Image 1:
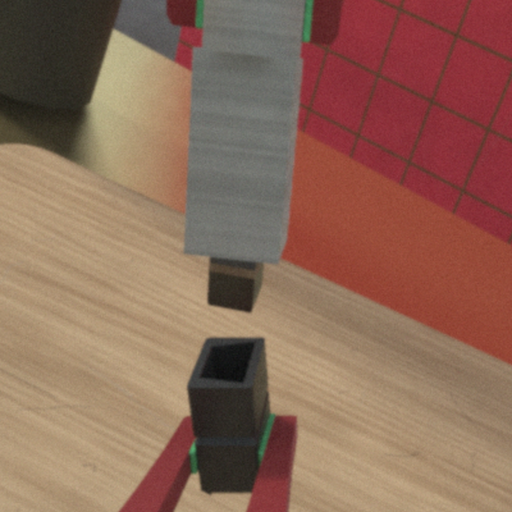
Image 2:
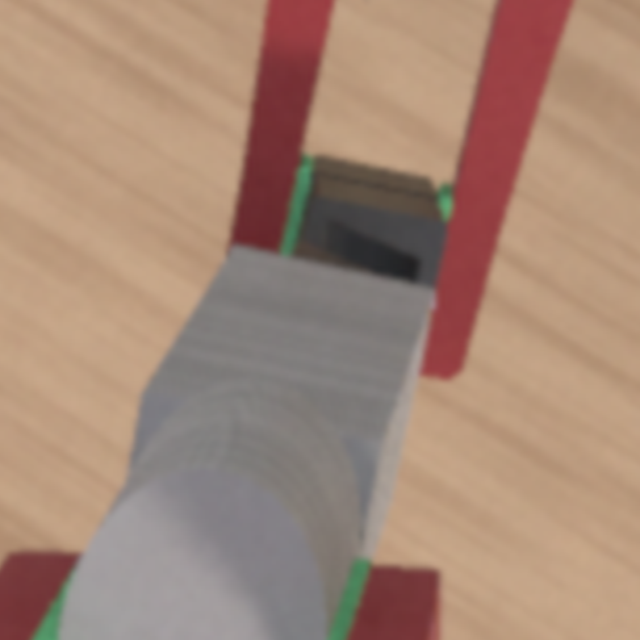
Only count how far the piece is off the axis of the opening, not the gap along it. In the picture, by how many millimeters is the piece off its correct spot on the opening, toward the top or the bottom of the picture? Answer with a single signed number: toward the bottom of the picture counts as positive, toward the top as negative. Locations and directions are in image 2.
-1.5 mm

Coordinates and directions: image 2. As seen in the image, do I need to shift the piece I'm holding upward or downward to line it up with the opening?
downward

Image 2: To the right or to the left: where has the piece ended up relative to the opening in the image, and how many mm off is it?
To the left, 2.3 mm

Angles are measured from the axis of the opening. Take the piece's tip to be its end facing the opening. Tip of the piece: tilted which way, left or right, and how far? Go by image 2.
9° to the right

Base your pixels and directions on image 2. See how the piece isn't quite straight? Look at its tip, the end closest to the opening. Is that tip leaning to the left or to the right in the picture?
Right

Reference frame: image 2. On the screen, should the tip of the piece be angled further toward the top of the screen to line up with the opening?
No

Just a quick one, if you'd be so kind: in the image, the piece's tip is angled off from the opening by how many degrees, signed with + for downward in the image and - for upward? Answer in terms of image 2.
-6°

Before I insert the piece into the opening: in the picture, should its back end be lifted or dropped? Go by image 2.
Lifted
